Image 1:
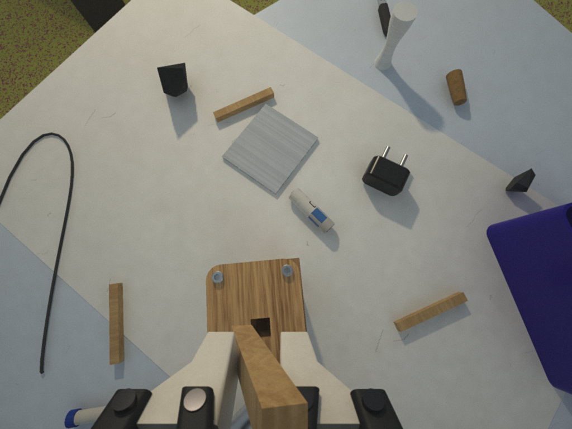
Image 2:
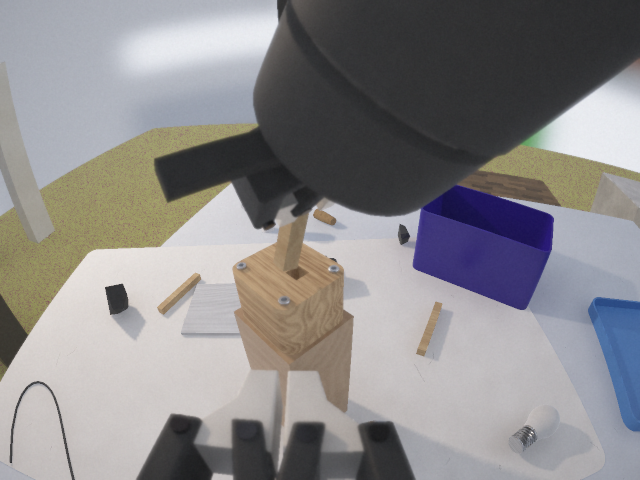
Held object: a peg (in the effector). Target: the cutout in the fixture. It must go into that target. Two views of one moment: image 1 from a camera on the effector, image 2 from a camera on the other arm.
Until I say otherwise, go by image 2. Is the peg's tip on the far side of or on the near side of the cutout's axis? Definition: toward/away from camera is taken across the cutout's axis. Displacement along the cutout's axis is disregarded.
near side

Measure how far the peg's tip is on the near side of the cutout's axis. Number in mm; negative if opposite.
4.8
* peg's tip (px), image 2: (285, 265)
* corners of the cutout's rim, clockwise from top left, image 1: (250, 319), (269, 317), (271, 337), (251, 339)
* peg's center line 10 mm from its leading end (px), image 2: (288, 246)

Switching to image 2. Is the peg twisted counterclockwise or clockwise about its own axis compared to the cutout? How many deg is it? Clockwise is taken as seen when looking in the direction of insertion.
5 degrees clockwise

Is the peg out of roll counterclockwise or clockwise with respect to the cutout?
clockwise

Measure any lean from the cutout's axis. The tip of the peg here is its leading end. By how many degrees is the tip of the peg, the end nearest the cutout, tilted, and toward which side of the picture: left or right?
15° to the left

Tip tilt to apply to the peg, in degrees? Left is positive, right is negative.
-15°
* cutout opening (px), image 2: (297, 272)

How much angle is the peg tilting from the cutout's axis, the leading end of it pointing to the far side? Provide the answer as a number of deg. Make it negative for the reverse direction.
-5

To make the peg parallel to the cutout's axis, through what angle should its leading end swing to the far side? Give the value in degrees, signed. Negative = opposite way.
5
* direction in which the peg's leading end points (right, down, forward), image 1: [-0.26, 0.17, 0.95]
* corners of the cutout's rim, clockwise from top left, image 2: (285, 272), (298, 265), (309, 272), (296, 280)
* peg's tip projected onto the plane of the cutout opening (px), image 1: (244, 332)
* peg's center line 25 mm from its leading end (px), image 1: (249, 355)
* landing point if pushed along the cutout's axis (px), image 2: (287, 280)
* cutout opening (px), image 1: (260, 328)

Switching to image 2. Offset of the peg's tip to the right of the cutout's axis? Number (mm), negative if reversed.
-5.2

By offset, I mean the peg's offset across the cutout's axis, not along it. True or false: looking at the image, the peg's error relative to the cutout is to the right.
False
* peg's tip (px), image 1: (241, 336)
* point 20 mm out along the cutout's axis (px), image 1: (255, 337)
